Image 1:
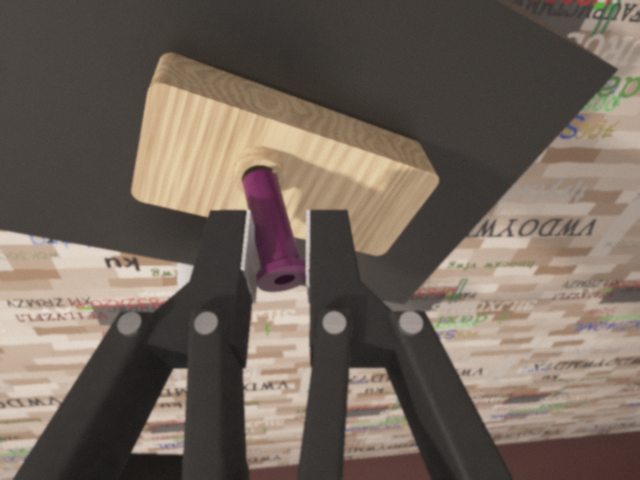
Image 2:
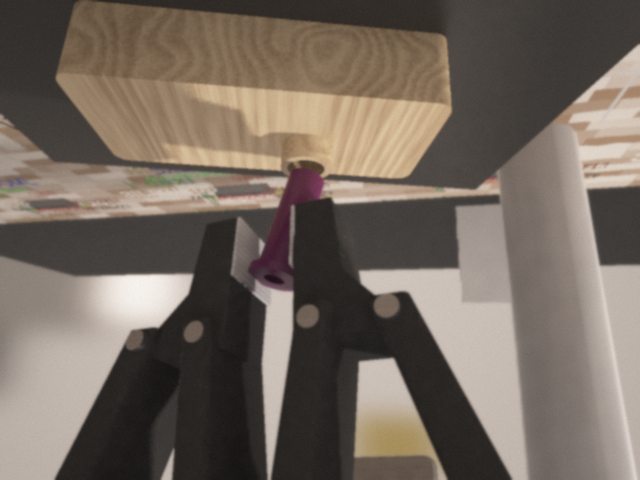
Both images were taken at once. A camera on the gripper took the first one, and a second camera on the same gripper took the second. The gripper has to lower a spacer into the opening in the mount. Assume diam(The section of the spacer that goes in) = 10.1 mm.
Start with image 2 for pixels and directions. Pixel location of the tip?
(306, 179)

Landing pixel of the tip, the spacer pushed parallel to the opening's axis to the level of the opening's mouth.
(307, 171)

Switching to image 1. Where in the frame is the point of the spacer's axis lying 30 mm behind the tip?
(283, 275)

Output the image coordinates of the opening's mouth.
(260, 180)

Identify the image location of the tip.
(260, 181)

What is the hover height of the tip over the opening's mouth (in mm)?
3 mm

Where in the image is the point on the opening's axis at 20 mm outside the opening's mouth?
(262, 227)

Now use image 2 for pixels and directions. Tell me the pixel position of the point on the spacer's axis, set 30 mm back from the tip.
(275, 275)

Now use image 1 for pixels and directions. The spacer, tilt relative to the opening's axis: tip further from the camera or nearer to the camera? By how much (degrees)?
nearer, 14 deg

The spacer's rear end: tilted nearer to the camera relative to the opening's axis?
no

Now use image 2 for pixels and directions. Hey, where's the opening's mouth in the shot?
(305, 169)

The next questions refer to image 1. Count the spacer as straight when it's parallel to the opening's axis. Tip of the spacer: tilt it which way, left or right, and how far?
9° to the right

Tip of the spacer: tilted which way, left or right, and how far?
9° to the left

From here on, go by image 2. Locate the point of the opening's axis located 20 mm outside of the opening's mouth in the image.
(302, 237)

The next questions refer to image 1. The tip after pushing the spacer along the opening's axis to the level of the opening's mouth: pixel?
(260, 176)

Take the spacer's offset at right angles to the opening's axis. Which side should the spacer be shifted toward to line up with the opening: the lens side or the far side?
the far side
